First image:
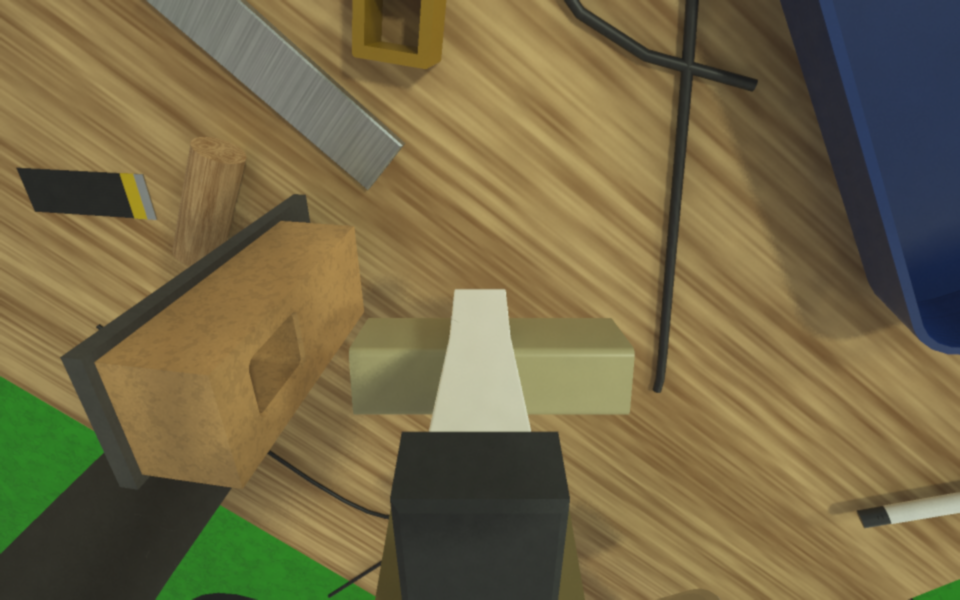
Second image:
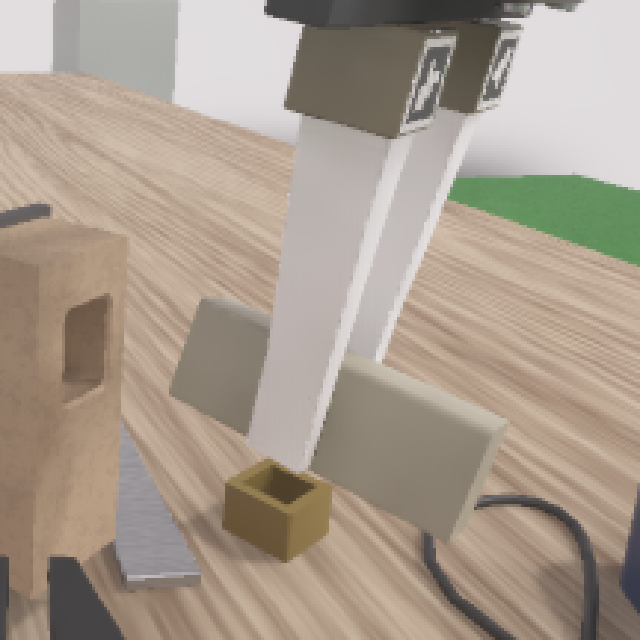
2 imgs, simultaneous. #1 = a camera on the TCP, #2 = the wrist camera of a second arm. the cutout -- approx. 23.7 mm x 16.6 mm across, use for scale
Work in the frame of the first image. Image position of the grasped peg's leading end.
(362, 363)

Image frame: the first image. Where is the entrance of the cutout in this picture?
(280, 362)

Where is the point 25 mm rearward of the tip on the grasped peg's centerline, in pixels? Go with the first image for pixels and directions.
(466, 363)

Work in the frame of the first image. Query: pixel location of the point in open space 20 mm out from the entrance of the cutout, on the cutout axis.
(352, 370)

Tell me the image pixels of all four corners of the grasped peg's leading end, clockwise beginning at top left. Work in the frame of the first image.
(369, 316), (373, 374), (353, 417), (348, 349)

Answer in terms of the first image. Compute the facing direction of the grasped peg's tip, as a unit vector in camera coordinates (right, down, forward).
[-1.00, 0.00, 0.00]

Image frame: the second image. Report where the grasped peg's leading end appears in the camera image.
(199, 345)

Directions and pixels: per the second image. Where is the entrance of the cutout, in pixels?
(87, 351)

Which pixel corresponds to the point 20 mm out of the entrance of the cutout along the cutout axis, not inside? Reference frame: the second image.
(157, 375)

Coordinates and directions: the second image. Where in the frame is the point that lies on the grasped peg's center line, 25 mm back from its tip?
(300, 394)

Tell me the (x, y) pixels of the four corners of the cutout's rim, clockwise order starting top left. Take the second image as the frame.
(67, 313), (109, 296), (106, 385), (64, 407)

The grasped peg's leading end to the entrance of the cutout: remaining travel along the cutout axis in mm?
26 mm

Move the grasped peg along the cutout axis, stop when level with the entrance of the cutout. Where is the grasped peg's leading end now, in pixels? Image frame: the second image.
(107, 317)

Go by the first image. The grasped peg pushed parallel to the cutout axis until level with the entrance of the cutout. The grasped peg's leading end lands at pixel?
(261, 352)

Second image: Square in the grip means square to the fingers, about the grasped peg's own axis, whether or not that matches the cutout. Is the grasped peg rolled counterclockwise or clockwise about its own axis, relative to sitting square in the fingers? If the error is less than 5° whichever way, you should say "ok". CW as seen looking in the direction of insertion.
clockwise

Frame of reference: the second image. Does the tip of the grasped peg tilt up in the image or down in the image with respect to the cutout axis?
up

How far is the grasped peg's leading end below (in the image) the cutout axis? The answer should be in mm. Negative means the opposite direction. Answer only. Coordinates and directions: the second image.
-9

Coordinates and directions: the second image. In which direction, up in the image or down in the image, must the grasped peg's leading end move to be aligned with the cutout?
down

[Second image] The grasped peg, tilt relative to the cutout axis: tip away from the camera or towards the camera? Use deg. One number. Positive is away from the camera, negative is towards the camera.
-4

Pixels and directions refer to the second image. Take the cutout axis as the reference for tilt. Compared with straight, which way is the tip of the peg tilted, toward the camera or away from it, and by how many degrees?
Toward the camera, 4°

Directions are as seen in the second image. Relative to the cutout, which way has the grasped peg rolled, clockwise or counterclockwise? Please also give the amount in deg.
13° clockwise

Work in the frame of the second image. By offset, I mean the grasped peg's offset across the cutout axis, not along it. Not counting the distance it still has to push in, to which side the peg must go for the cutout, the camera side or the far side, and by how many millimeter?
To the camera side, 4 mm.

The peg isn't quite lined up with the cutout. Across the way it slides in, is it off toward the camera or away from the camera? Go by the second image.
away

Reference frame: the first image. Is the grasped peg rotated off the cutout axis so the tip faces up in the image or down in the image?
down

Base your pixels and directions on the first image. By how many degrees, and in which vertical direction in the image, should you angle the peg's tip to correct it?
6° up

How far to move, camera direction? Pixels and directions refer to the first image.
10 mm away from the camera.

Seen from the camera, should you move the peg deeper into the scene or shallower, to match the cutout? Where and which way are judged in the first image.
Deeper
